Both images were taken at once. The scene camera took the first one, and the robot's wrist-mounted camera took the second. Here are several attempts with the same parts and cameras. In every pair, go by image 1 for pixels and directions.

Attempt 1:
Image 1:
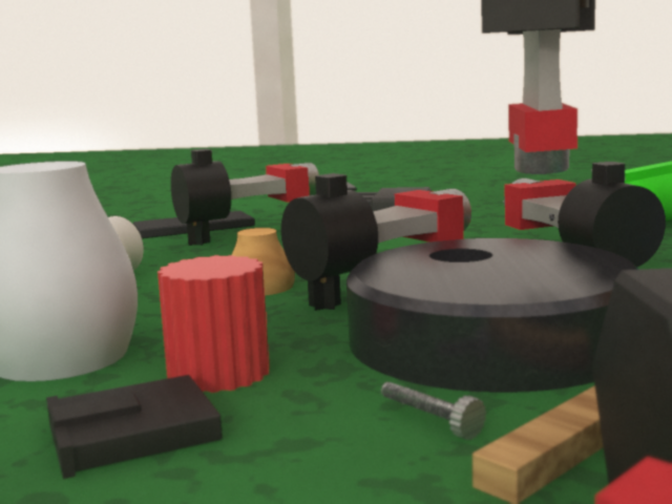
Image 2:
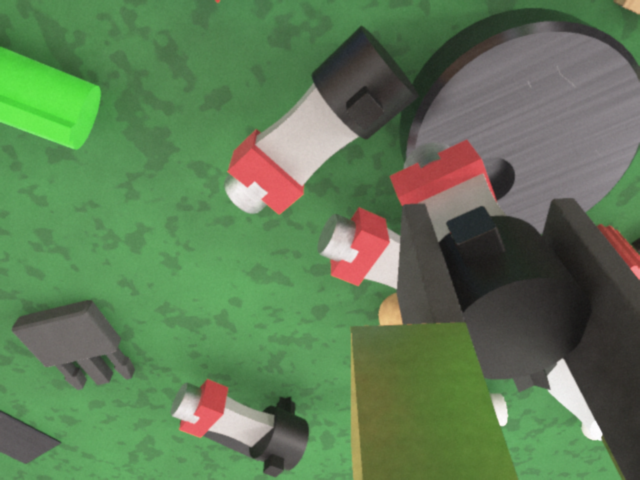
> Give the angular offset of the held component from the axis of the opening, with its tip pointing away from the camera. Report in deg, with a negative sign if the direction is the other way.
+4

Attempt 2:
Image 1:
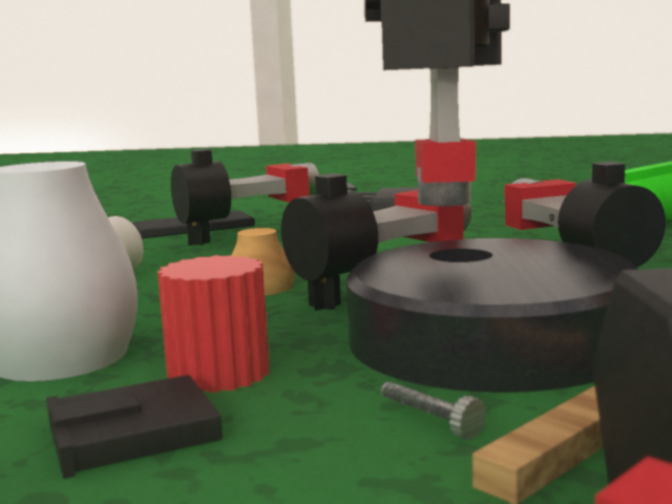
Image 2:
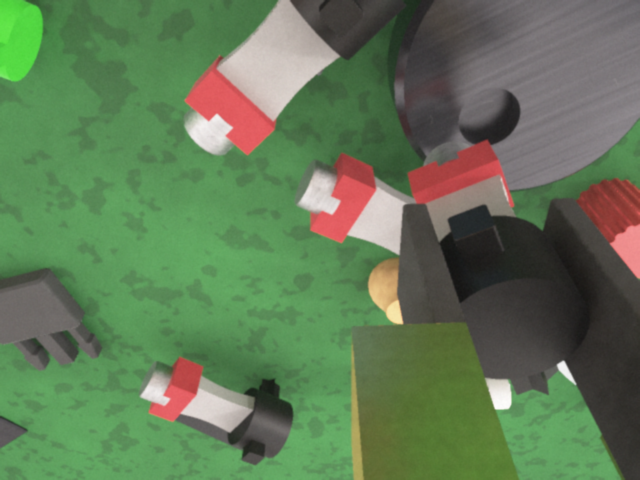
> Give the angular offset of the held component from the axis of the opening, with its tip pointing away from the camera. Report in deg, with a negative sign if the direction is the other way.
-2

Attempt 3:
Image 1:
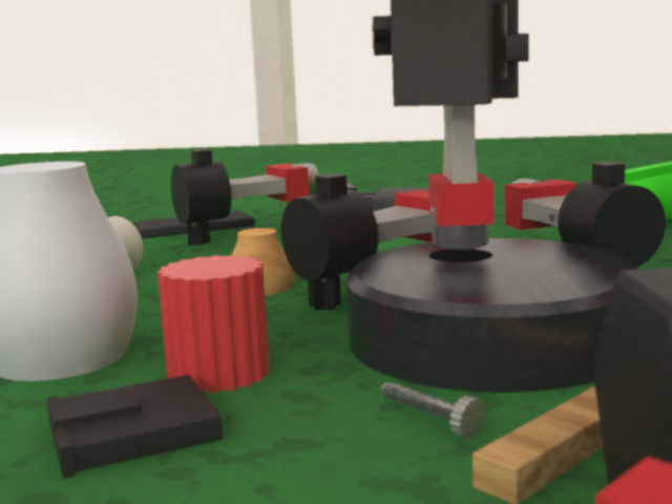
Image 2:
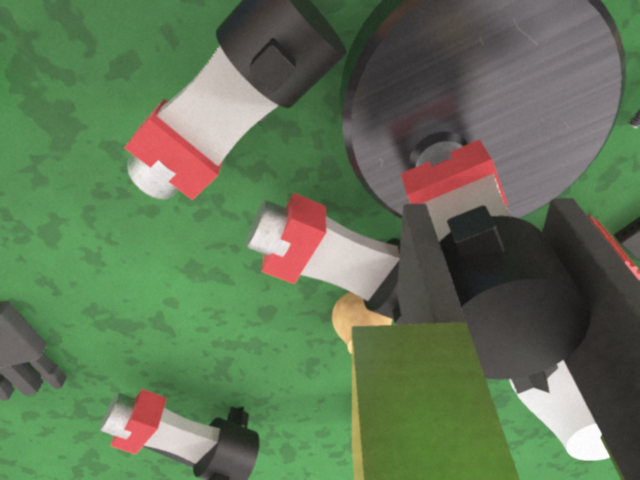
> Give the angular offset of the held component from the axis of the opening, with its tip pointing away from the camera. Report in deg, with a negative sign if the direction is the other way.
0

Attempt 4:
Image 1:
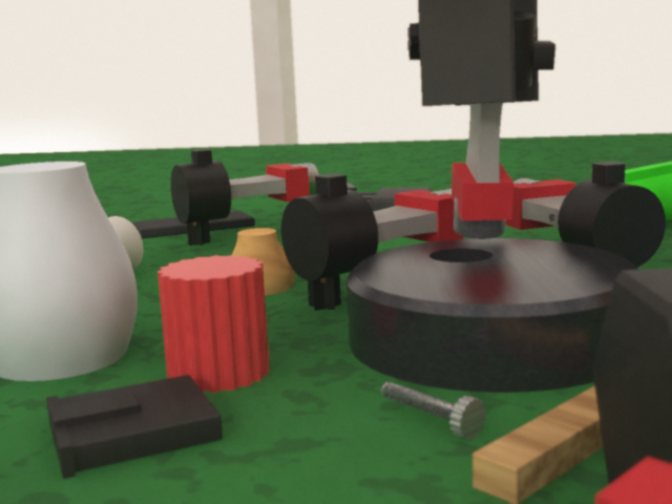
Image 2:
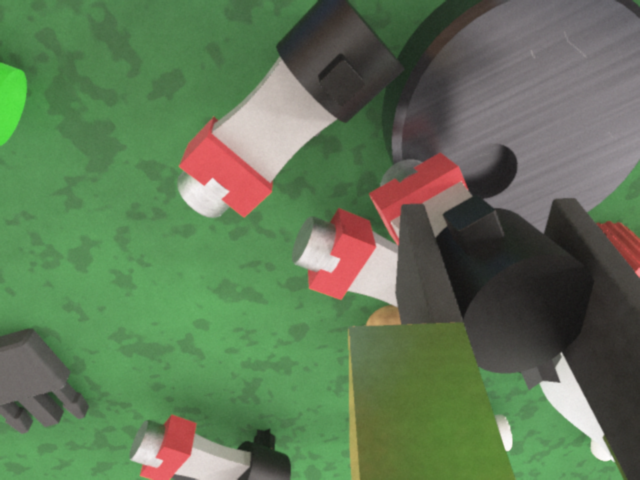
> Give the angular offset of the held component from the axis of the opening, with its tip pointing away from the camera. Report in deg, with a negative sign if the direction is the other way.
+9
